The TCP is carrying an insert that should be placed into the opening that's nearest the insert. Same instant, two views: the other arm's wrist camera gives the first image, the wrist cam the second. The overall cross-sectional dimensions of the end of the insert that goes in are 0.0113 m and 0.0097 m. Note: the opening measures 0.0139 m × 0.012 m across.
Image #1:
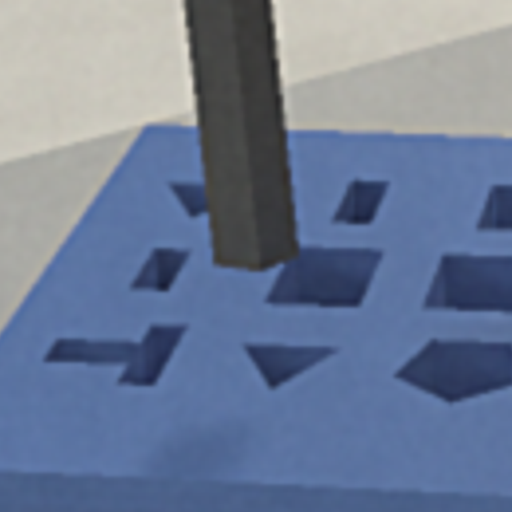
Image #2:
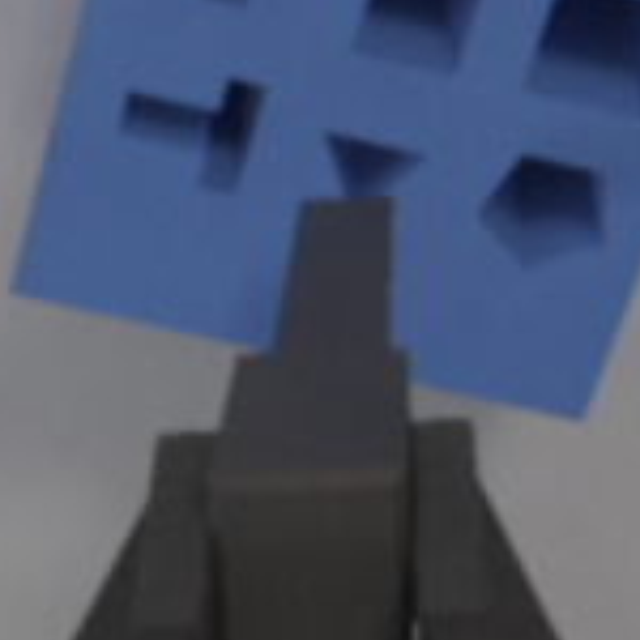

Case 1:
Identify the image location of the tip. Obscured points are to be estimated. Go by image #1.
[258, 264]
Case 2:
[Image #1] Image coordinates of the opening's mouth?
[285, 360]
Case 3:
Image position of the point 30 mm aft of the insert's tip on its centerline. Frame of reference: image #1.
[232, 33]
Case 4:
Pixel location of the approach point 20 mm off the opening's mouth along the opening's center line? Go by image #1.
[273, 223]
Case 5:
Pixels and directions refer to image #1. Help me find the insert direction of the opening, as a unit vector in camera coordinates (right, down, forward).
[0.00, 0.88, 0.48]
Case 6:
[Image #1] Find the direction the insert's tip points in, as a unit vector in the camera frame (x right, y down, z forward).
[0.08, 0.98, 0.20]
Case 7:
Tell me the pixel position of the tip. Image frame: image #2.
[348, 224]
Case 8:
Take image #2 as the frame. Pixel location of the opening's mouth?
[368, 169]
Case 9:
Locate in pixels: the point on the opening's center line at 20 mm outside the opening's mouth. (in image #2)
[368, 267]
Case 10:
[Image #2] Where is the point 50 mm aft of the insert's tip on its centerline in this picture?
[330, 390]
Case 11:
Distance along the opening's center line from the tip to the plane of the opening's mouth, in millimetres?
14 mm
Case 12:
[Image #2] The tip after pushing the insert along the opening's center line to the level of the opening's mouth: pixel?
[349, 160]
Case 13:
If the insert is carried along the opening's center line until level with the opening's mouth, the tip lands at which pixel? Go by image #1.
[266, 356]
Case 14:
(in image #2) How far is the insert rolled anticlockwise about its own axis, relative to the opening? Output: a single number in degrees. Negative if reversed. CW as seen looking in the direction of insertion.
+18
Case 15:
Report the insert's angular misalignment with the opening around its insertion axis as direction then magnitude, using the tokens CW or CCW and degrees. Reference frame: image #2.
CCW 18
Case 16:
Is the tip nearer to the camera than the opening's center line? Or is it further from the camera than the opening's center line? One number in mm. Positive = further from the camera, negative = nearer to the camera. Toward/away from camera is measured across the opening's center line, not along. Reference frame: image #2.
-1
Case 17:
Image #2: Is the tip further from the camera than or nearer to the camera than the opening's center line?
Nearer
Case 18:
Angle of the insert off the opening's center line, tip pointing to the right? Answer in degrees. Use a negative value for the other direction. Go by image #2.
+1
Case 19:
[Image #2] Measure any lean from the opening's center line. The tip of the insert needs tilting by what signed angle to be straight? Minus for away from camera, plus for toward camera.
+18°
